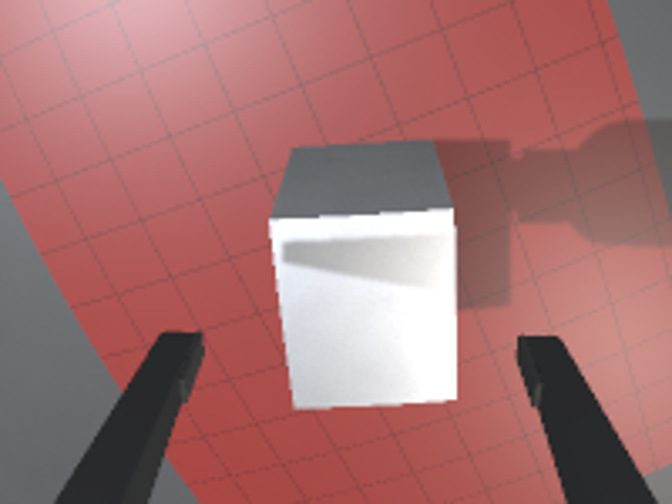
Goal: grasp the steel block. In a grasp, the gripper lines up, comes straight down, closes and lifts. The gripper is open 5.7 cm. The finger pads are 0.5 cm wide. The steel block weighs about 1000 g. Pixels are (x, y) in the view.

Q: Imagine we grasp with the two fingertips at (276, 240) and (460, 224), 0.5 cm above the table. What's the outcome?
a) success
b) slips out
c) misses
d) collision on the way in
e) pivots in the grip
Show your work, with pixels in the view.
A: Way in: clear.
The fingers overlap it by 5.0 cm from their tips.
Width at the pads: 4.2 cm
Once gripped, the pads press on it head-on.
Weight: about 1000 g
Center of mass: (368, 267), 0.1 cm horizontally from the middle of where it's gripped
The pads can hold that.
Answer: a
